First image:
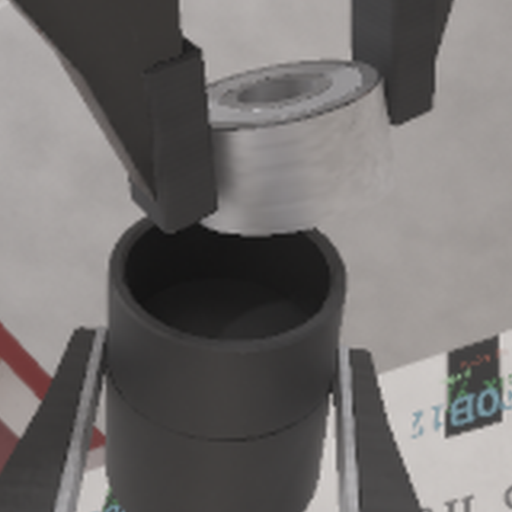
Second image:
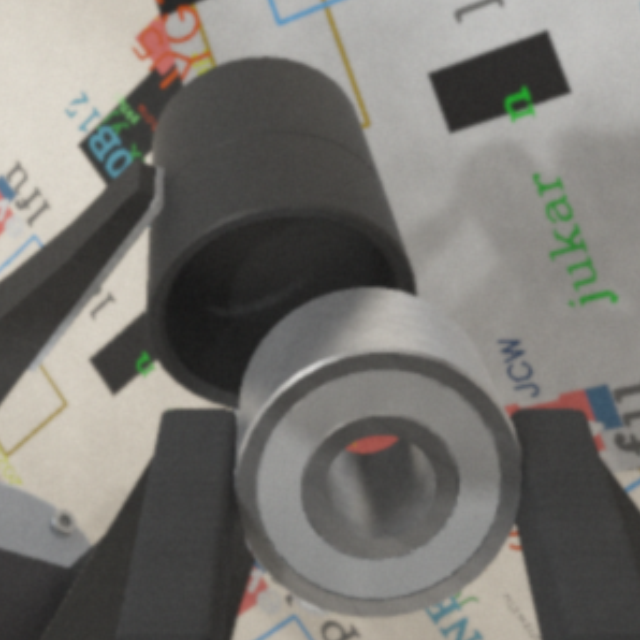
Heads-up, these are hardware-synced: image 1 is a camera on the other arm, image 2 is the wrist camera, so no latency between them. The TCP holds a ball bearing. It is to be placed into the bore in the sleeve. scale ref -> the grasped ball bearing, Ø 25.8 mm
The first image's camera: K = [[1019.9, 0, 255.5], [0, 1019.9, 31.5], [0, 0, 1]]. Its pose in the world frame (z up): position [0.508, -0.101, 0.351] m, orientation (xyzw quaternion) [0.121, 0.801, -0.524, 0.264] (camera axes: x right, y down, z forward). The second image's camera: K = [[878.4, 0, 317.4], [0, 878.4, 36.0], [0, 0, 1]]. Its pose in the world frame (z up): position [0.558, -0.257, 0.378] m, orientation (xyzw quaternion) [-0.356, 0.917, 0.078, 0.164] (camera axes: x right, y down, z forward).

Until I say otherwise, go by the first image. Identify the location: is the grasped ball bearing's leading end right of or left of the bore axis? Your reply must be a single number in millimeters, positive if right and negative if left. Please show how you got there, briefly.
Leading end at (294, 188), bore at (228, 264)
Gap along the axis ≈ 11.1 mm
Pushed straight in, it lands at (286, 260)
Its miss has a component of 57.0 px right
Scale that way ≈ 7.78 px/mm
Offset = 57.0 / 7.78 = 7.3 mm
Final answer: 7.3

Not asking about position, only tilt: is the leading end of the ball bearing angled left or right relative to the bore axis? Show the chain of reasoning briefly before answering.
Leading end at (294, 188)
10 mm back along its center line: (279, 113)
If it were straight, that would be at (302, 119)
The difference has a component of 22.3 px left
At about 8.23 px/mm, that's 22.3 / 8.23 = 2.7 mm
Its rear end leans asin(2.7 / 10) = 16° that way, so its leading end points right
Final answer: Right

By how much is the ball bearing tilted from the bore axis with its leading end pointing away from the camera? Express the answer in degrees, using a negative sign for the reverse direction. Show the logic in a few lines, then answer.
If it were straight, the ball bearing would be seen about 56° from end-on
It's seen about 69° from end-on
Its rear end leans 69 - 56 = 13° away from the camera, so its leading end points towards the camera
Final answer: -13

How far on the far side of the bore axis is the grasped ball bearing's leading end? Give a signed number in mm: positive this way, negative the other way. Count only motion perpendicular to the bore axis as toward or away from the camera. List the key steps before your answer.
The first image: leading end at (294, 188), bore at (228, 264)
The second image: leading end at (365, 408), bore at (284, 316)
Let g be the gap along the axis, d the offset away from the first image's camera, and s the offset to the right in the first image
s ≈ 7.3 mm
In the first image it looks 9.8 mm out along the axis: 0.78 g + 0.62 d - 0.02 s = 9.8
In the second image it looks 10.3 mm out along the axis: 0.7 g - 0.52 d + 0.5 s = 10.3
Solving: g = 11.1 mm, d = 2.1 mm
Final answer: 2.1

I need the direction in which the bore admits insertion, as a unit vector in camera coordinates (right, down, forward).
[-0.08, 0.90, 0.43]

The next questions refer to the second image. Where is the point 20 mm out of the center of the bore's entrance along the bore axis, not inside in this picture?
(308, 474)

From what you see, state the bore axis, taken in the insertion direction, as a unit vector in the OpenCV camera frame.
[-0.14, -0.44, 0.89]

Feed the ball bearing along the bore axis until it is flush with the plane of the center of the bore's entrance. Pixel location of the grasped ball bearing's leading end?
(346, 329)
